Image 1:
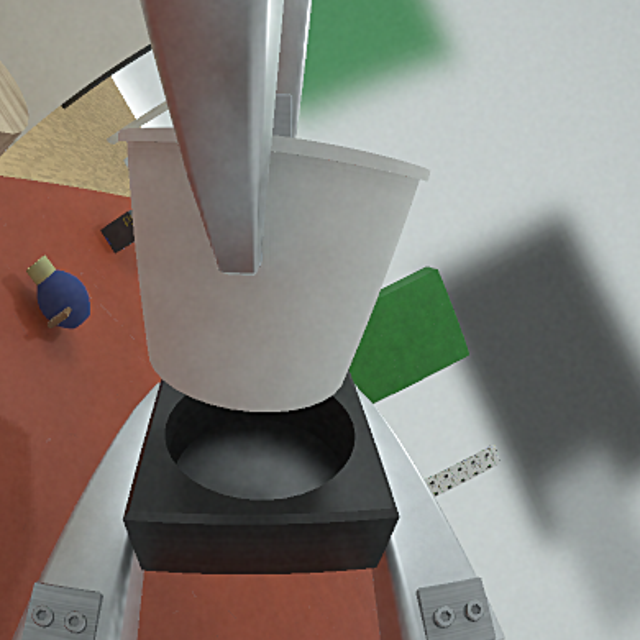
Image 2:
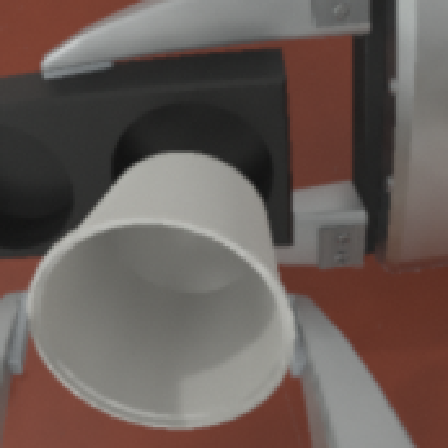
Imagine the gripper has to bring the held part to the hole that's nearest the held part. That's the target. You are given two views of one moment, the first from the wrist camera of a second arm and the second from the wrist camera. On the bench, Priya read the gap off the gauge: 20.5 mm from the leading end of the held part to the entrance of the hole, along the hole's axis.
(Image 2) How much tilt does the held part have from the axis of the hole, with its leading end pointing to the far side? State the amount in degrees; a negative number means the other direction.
6
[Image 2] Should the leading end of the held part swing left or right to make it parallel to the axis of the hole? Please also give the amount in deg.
4° left
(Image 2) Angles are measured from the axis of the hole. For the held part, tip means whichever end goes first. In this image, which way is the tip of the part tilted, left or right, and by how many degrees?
Right, 4 degrees
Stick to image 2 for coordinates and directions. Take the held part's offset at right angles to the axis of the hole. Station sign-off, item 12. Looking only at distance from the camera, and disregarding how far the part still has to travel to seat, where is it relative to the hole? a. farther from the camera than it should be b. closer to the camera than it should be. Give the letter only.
a
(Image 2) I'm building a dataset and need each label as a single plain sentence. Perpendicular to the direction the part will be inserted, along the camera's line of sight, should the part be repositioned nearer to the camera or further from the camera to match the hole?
It should be repositioned nearer to the camera.
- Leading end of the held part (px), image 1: (248, 352)
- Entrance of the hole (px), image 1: (260, 425)
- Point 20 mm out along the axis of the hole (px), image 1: (262, 356)
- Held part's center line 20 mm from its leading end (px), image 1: (259, 265)
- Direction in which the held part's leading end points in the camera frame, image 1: [-0.11, 0.87, 0.49]
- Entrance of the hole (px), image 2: (191, 175)
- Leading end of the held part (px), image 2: (185, 227)
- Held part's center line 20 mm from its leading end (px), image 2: (174, 269)
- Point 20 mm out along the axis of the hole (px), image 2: (187, 216)
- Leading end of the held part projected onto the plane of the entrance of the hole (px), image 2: (190, 184)
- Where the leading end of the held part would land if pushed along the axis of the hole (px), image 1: (247, 423)
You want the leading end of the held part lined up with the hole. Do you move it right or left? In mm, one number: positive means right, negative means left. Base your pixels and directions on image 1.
3.1
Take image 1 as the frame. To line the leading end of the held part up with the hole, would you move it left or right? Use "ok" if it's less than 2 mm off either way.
Right
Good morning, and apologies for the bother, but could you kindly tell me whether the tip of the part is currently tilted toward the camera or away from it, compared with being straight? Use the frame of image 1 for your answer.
Toward
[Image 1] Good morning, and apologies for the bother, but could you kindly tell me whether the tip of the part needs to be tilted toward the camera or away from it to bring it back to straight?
Away
